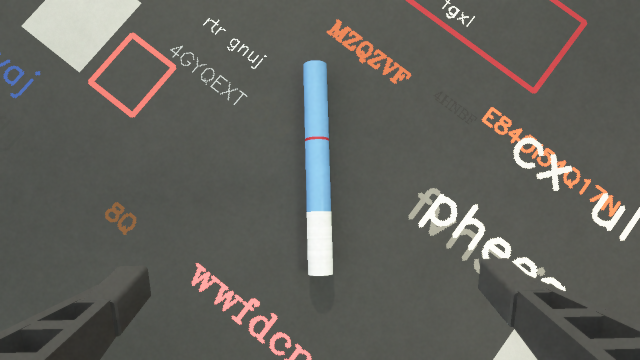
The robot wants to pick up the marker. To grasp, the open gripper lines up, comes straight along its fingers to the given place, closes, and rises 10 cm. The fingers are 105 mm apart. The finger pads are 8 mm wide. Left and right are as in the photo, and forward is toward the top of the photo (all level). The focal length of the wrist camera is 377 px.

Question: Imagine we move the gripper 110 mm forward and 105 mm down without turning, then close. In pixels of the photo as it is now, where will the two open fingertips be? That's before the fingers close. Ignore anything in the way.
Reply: [230, 75] and [398, 73]

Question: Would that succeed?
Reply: No.

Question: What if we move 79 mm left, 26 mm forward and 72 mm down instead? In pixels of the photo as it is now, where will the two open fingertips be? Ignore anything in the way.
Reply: [59, 207] and [264, 204]

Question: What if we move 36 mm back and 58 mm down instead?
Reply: [201, 340] and [427, 335]
